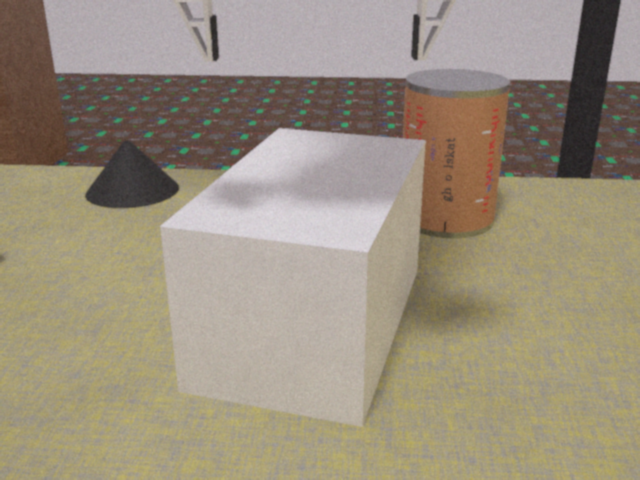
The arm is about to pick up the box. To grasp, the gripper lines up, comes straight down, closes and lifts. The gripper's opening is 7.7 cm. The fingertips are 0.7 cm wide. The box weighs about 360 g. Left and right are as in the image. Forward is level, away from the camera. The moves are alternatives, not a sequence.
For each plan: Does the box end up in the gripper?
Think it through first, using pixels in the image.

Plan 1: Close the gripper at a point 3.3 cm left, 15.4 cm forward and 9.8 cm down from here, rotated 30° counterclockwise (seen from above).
Open fingertips: (213, 175) and (318, 155)
Their height above the table: 6.9 cm
Way in: clear.
The fingers overlap it by 2.3 cm from their tips.
They meet a corner or a slope.
That's too steep for friction to hold.
Answer: No.

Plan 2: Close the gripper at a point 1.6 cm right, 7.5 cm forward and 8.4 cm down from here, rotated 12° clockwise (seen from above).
Open fingertips: (278, 184) and (417, 193)
Their height above the table: 8.3 cm
Way in: a finger hits the box at (273, 170).
Answer: No.
